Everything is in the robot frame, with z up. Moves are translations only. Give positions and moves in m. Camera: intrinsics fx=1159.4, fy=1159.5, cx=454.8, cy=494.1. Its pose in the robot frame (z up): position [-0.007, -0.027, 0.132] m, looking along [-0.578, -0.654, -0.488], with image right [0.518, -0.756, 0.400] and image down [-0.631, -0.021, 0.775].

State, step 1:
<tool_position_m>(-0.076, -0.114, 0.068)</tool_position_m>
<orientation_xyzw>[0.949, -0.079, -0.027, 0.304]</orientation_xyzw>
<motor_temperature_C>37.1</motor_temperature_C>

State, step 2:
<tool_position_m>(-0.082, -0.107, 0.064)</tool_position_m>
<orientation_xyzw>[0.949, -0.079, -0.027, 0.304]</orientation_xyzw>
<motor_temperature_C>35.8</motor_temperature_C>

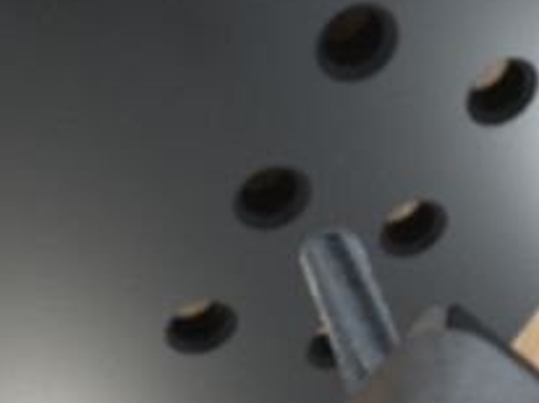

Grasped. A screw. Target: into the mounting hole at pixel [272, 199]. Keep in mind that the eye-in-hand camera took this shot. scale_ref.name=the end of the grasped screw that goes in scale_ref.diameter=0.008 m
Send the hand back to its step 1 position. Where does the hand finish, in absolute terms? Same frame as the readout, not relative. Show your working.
Now at (-0.082, -0.107, 0.064)
Move by (0.006, -0.007, 0.004)
x: -0.082 + 0.006 = -0.076
y: -0.107 - 0.007 = -0.114
z: 0.064 + 0.004 = 0.068
Answer: (-0.076, -0.114, 0.068)
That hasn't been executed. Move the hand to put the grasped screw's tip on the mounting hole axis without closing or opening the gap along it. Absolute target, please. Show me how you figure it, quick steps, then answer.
Now at (-0.082, -0.107, 0.064)
Move by (-0.010, -0.005, 0.000)
x: -0.082 - 0.010 = -0.092
y: -0.107 - 0.005 = -0.112
z: 0.064 + 0.000 = 0.064
Answer: (-0.092, -0.112, 0.064)
